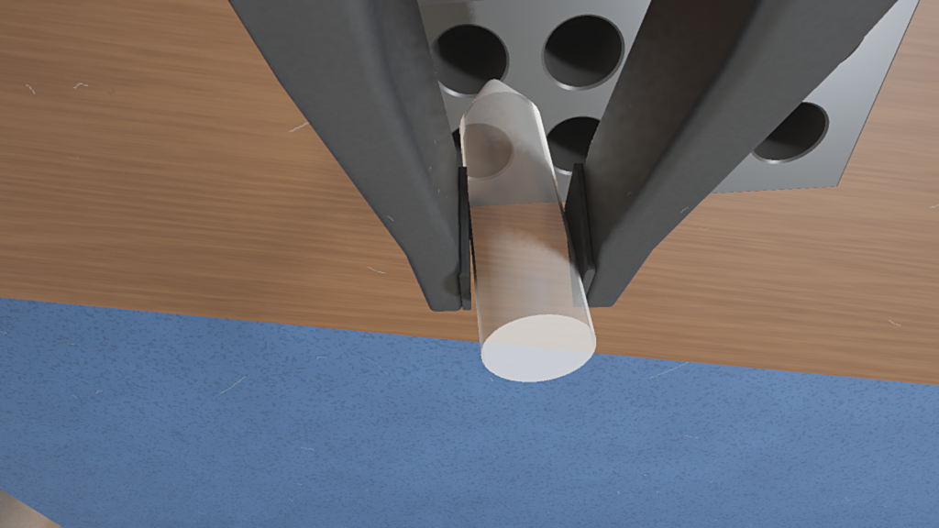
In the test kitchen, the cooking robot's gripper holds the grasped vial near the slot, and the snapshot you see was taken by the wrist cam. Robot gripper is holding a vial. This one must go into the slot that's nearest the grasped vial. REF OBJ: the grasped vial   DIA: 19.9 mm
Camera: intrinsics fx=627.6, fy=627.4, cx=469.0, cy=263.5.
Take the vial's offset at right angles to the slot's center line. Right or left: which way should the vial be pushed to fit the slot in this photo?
It should be pushed to the left.

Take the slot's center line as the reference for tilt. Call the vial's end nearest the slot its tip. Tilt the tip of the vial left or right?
Right

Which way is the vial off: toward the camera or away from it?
Toward the camera, 1.3 mm.
